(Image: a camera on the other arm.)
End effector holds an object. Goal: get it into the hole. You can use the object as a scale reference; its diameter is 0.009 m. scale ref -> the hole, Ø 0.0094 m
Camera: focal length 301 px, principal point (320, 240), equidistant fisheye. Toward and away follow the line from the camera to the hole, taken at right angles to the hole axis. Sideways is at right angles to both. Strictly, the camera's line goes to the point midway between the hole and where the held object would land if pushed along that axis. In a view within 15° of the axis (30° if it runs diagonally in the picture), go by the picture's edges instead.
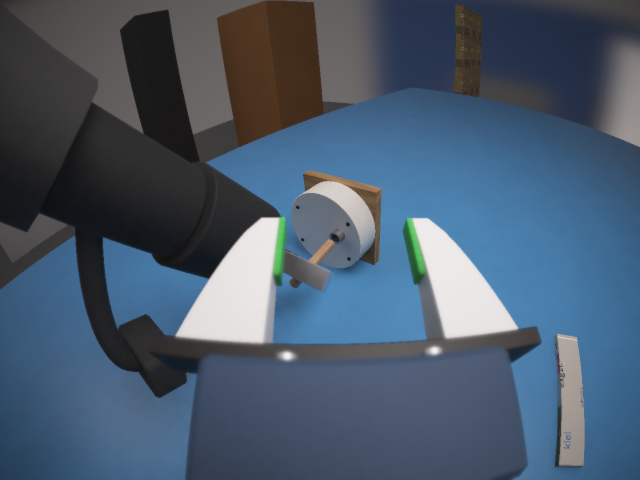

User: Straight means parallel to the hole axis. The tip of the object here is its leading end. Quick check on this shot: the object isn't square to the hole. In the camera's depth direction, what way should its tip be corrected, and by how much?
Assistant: Toward the camera, 4°
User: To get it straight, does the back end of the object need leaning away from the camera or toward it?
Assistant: Away from the camera
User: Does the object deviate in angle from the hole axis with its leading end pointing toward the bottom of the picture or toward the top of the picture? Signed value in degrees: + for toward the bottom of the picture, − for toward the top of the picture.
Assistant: -5
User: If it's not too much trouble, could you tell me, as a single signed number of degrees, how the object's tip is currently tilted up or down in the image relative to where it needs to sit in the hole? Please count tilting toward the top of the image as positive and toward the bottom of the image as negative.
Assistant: +5°
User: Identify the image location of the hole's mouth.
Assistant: (334, 238)
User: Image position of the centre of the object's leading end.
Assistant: (331, 242)
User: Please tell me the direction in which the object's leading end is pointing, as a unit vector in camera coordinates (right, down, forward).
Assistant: [0.52, -0.55, 0.65]
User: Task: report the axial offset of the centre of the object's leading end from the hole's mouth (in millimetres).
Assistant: 7.3
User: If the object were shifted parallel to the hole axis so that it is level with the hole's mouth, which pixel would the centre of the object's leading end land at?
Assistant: (335, 239)
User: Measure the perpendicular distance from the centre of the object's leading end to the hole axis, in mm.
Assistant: 0.7
